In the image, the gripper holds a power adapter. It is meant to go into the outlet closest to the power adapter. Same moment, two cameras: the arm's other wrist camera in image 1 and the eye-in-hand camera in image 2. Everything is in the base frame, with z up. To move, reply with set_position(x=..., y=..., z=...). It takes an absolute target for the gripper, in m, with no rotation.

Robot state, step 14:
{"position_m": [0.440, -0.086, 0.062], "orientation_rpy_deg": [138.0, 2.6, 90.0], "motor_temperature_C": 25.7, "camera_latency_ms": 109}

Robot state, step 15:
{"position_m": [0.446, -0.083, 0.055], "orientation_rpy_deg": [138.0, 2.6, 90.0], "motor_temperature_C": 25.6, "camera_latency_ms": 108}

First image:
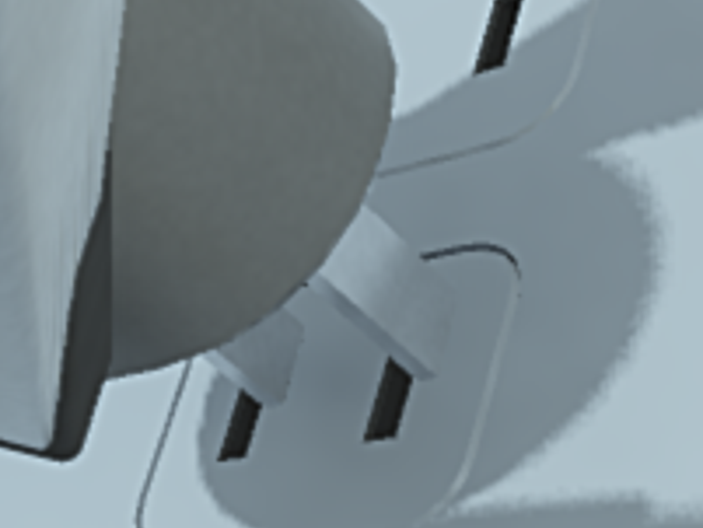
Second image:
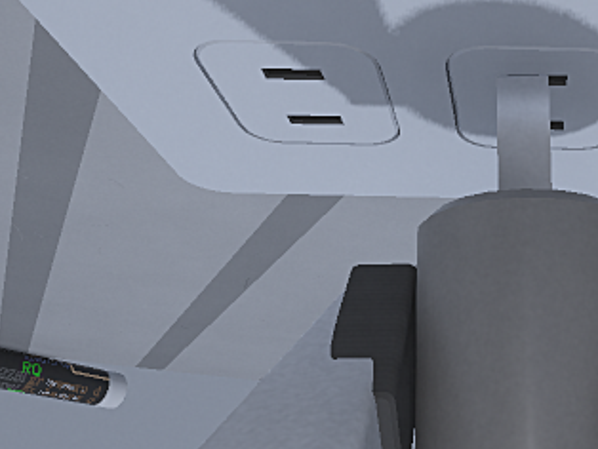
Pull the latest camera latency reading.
108 ms
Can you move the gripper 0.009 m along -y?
set_position(x=0.446, y=-0.092, z=0.055)
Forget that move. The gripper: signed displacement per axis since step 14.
[0.006, 0.003, -0.007]
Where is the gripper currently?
[0.446, -0.083, 0.055]
